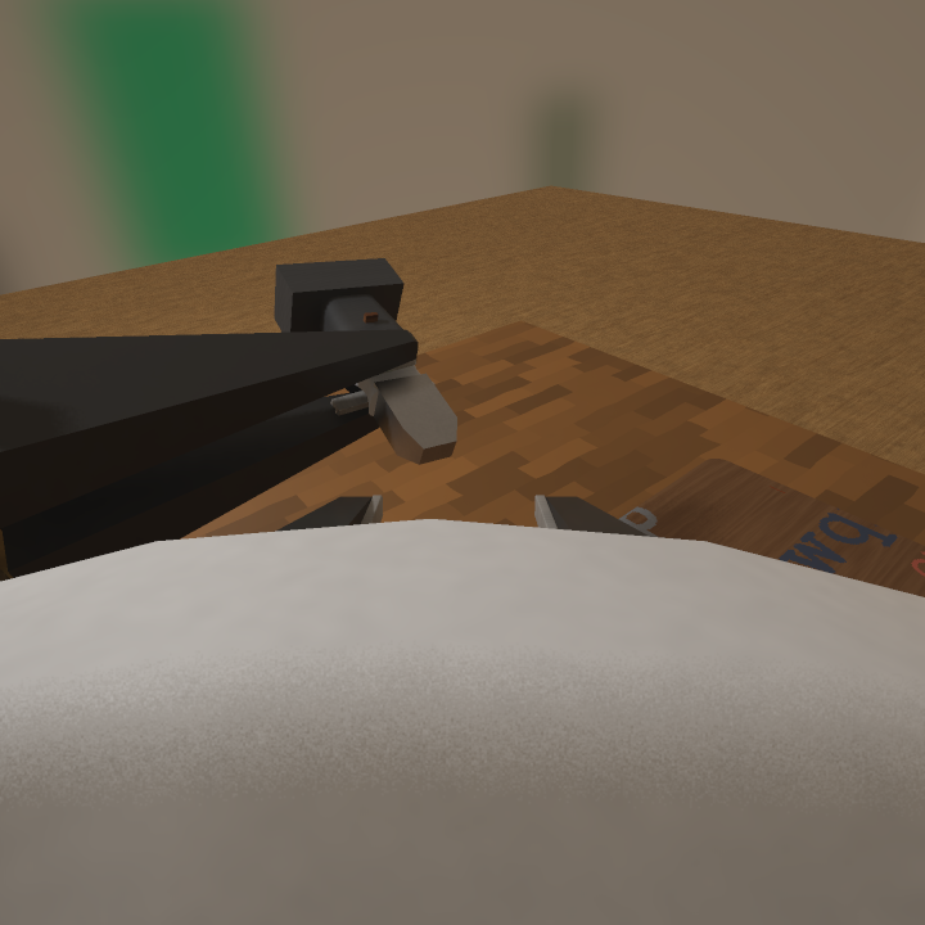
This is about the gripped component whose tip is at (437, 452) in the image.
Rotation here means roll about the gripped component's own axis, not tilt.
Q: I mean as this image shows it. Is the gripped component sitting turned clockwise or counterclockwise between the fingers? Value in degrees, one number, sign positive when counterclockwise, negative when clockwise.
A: -8

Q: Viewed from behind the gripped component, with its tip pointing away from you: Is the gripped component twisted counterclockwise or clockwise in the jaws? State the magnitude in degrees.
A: Counterclockwise, 8 deg
